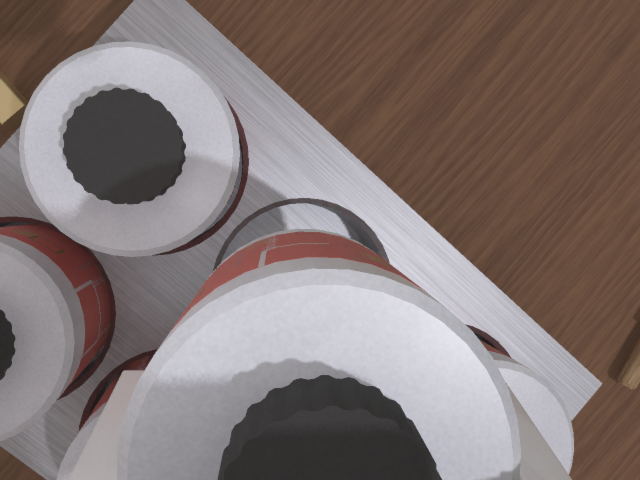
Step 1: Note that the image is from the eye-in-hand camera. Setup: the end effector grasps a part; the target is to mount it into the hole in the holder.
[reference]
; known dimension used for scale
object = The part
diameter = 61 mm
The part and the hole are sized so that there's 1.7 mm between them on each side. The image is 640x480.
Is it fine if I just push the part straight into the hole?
No. Tilt the part's tail end 4° right, pivoting on its leading end. Move the part 7.4 mm right and 4.1 mm up in the image. Then slide it straight in.
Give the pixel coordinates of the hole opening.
[303, 289]
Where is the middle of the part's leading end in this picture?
[303, 341]
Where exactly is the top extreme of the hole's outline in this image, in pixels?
[303, 203]
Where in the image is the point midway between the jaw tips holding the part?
[312, 391]
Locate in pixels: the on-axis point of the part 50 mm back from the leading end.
[314, 413]
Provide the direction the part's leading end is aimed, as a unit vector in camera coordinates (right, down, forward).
[-0.07, -0.10, 0.99]
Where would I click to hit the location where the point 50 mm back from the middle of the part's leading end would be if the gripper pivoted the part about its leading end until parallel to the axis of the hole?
[334, 404]
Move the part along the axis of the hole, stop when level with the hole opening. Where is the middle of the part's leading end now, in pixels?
[284, 301]
